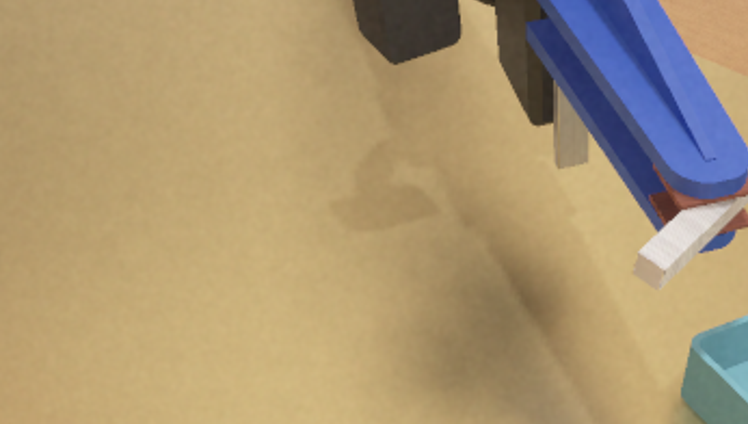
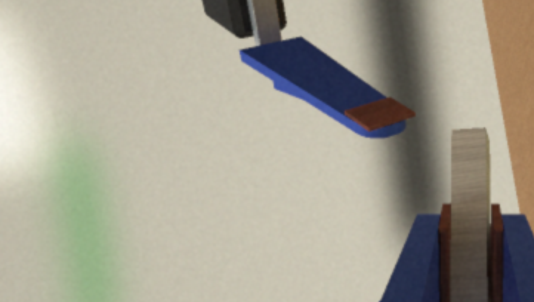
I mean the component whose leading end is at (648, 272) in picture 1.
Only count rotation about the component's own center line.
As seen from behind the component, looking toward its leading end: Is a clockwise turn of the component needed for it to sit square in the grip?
Yes
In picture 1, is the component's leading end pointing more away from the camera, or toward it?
Toward
